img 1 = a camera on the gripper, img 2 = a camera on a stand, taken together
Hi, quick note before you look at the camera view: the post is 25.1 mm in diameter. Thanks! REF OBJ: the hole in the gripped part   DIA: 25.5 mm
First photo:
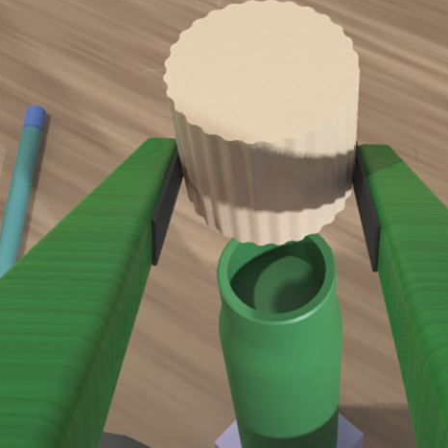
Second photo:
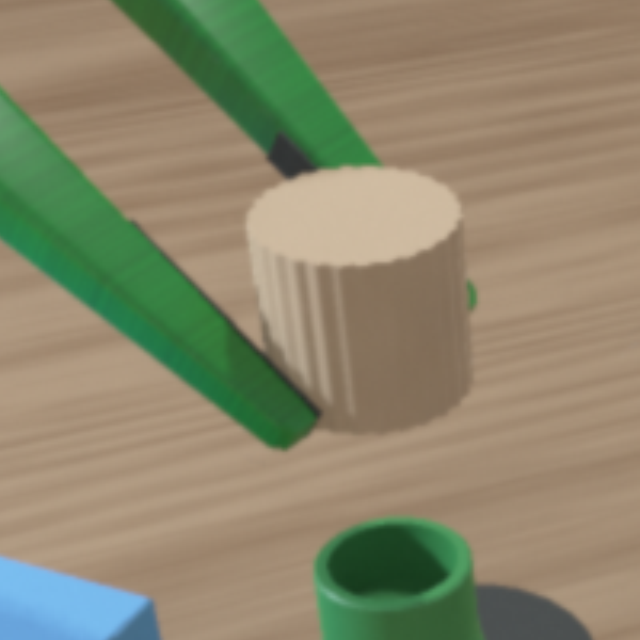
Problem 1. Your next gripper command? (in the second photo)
It's lined up and straight, so guide it straight on.

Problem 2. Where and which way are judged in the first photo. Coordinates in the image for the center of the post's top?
x=276, y=269

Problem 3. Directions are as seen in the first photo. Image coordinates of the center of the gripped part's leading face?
x=269, y=173

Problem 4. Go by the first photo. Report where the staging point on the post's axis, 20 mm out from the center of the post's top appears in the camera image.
x=272, y=216

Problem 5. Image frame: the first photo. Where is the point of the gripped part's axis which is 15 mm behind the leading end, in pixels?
x=265, y=119

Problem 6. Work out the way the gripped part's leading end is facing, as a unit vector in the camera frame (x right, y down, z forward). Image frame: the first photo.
[0.03, 0.61, 0.79]

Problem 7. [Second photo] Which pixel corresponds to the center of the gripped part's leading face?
x=373, y=380

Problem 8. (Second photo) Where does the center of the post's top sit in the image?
x=392, y=560

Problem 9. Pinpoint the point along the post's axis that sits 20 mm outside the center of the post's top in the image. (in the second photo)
x=381, y=456

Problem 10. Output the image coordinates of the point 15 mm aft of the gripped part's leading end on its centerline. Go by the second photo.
x=363, y=292

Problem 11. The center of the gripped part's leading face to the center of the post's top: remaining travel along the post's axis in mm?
33.8 mm

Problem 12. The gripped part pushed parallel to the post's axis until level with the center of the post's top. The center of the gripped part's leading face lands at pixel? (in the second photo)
x=393, y=560

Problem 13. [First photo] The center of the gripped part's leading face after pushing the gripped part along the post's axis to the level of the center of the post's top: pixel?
x=276, y=268
